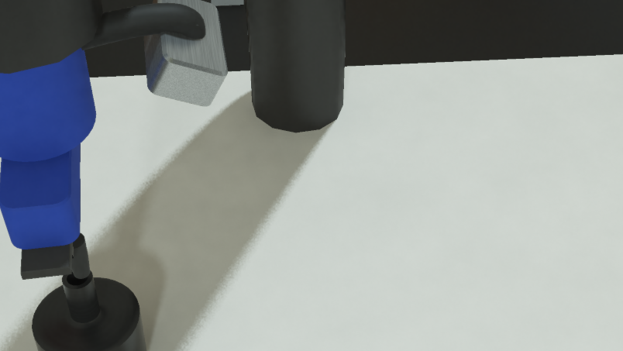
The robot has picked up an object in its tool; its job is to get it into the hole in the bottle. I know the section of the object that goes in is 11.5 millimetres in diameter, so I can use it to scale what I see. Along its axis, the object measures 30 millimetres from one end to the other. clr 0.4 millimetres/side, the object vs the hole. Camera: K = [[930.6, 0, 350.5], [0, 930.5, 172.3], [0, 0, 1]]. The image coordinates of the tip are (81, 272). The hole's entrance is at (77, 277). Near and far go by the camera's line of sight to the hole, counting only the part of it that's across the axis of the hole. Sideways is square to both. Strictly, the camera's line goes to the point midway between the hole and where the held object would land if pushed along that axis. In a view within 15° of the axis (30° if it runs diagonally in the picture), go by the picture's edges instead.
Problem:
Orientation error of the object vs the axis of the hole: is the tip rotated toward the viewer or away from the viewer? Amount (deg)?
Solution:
away, 5 degrees
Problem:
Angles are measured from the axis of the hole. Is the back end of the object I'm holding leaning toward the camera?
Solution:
Yes.
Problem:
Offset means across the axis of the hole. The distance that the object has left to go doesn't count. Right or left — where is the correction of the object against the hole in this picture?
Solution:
Left
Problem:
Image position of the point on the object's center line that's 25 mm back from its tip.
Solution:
(75, 245)
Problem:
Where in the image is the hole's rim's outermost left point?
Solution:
(66, 280)
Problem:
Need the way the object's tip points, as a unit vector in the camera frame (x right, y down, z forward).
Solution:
[-0.06, 0.67, 0.74]
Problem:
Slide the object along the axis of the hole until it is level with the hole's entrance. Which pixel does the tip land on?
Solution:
(83, 277)
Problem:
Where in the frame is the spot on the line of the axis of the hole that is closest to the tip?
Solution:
(76, 272)
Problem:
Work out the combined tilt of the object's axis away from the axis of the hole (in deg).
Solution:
5 degrees
